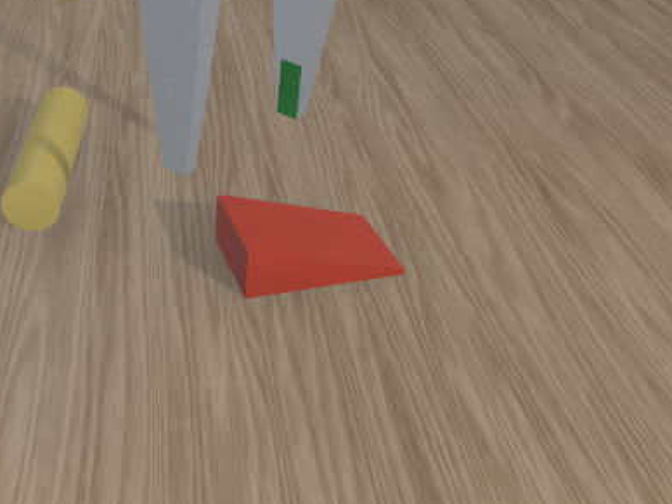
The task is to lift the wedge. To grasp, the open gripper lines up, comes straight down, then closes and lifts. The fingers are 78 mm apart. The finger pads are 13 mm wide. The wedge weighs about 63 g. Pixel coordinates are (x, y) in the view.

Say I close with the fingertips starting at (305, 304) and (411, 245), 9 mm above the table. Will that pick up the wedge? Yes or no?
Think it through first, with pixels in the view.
Way in: clear.
The fingers overlap it by 3 mm from their tips.
They meet a corner or a slope.
That's too steep for friction to hold.
Answer: No
